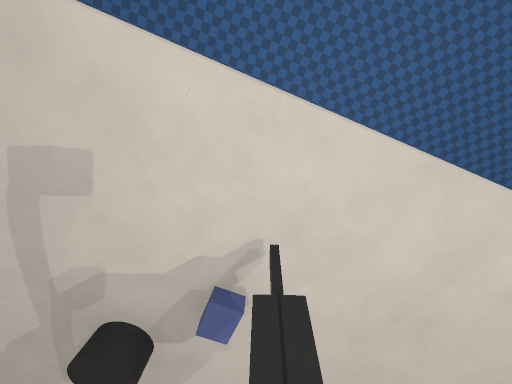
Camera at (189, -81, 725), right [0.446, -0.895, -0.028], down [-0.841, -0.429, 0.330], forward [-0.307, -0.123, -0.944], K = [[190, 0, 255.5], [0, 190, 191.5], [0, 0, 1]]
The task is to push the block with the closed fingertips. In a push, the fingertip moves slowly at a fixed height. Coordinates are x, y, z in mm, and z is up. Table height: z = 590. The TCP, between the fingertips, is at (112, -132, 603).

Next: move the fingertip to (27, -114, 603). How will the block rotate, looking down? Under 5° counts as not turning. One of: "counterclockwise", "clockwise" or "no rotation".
counterclockwise
